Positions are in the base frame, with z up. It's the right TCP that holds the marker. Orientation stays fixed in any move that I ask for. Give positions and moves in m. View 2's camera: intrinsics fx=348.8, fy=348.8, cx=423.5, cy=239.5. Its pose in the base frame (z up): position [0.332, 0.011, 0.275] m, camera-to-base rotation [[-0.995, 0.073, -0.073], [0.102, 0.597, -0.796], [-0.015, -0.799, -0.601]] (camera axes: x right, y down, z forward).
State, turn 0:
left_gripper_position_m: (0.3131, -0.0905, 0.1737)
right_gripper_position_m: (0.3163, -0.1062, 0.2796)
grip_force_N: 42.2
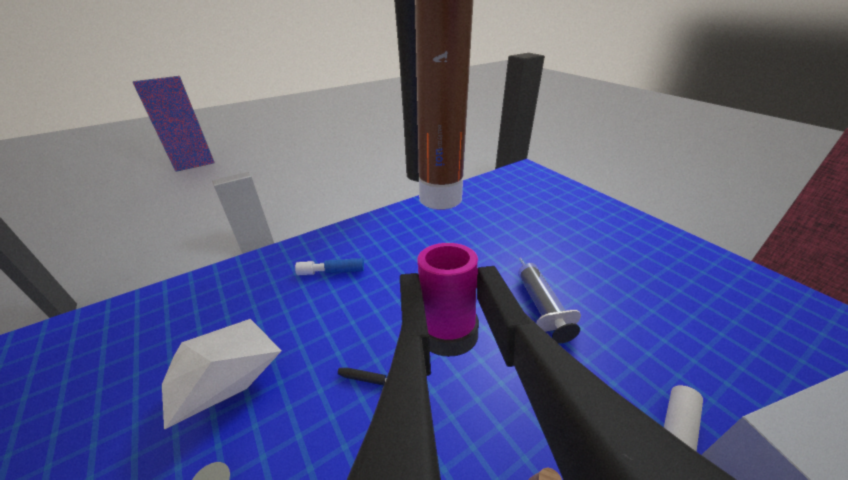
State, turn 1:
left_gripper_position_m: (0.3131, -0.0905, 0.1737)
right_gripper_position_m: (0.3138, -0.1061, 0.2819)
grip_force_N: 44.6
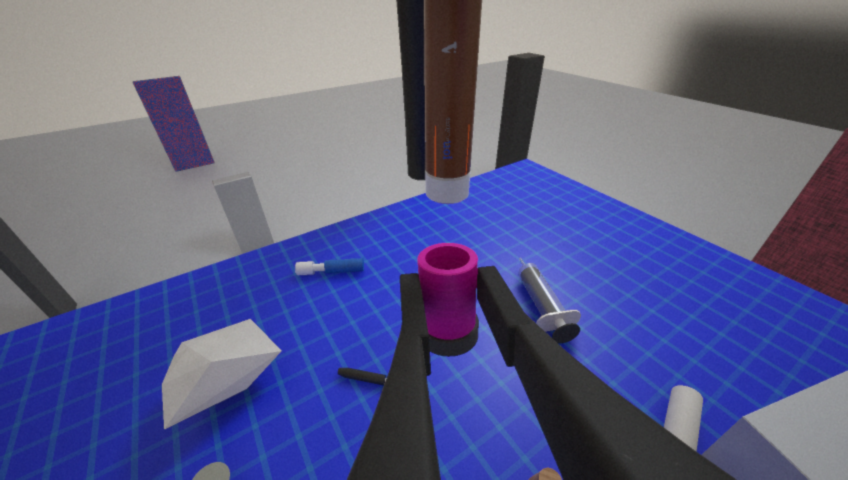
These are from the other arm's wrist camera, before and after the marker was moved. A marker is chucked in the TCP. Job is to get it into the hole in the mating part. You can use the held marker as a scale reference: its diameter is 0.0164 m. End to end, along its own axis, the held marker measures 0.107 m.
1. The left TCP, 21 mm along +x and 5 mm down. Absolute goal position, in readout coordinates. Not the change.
(0.3341, -0.0905, 0.1687)
